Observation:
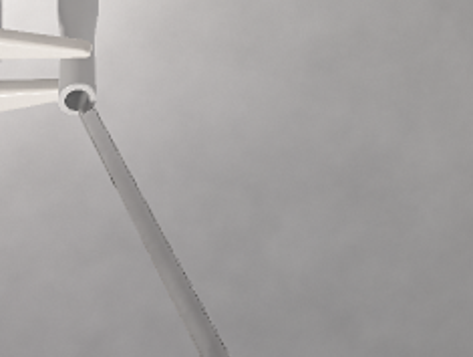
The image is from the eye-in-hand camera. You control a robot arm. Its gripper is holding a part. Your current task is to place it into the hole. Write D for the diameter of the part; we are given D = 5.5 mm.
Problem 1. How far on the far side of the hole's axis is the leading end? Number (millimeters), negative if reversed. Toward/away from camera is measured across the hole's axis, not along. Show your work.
Leading end at (86,110), hole at (77,100)
Gap along the axis ≈ 1.0 mm
Pushed straight in, it lands at (86,108)
Its miss has a component of 8.9 px further from the camera
Scale that way ≈ 2.59 px/mm
Offset = 8.9 / 2.59 = 3.4 mm
Answer: 3.4

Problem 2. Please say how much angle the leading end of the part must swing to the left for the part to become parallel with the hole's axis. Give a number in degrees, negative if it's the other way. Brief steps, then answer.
Leading end at (86,110)
50 mm back along its center line: (145,222)
If it were straight, that would be at (87,239)
The difference has a component of 58.6 px to the right
At about 3.98 px/mm, that's 58.6 / 3.98 = 14.7 mm
Its rear end leans asin(14.7 / 50) = 17° that way, so its leading end points to the left
Answer: -17

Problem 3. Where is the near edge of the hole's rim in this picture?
(77,89)

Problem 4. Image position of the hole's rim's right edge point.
(89,98)

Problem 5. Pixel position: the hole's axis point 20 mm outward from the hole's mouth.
(76,143)

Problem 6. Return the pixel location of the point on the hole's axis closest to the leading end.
(77,102)
